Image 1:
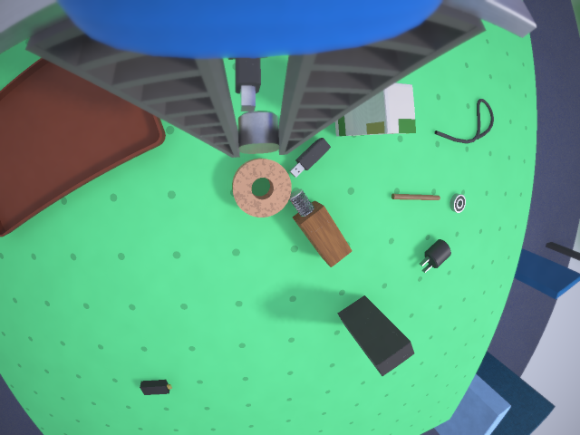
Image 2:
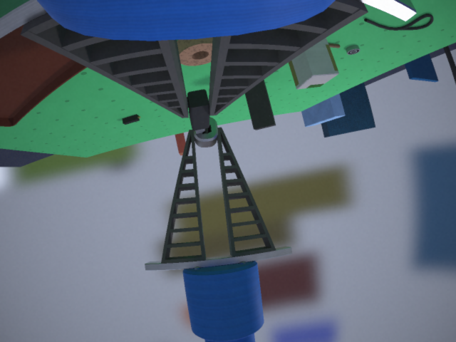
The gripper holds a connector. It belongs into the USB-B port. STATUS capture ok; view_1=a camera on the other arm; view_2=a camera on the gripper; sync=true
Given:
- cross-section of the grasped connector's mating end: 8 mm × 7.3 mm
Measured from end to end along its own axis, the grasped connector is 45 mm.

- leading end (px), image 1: (248, 108)
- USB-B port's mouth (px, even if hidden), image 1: (259, 116)
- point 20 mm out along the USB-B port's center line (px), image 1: (257, 82)
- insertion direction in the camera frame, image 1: [0.06, 1.00, 0.02]
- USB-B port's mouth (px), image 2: (206, 128)
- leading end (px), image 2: (199, 128)
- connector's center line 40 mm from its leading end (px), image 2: (198, 102)
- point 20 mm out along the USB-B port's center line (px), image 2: (206, 118)
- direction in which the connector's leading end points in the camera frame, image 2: [-0.10, 0.24, 0.97]
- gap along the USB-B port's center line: 4 mm
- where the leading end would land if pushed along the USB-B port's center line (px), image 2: (199, 130)
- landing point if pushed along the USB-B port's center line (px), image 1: (248, 116)

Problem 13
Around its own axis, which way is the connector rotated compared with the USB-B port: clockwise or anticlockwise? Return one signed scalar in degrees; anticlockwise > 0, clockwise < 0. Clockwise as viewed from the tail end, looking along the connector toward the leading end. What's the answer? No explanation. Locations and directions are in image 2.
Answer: 8

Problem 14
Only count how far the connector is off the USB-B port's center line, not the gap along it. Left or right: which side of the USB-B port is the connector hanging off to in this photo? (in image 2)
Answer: left

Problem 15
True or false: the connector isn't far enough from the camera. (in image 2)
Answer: True

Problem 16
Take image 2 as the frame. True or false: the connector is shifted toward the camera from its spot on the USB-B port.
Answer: True

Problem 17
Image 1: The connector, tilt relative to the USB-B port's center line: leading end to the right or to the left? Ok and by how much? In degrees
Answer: 0°
